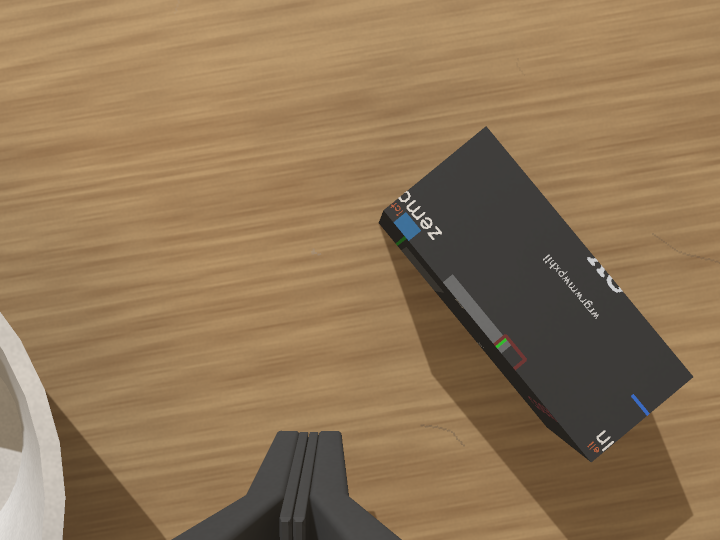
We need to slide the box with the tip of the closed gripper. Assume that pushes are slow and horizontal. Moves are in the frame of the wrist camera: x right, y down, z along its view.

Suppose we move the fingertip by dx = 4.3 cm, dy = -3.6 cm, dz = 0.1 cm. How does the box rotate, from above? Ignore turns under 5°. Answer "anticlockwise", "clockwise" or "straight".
straight
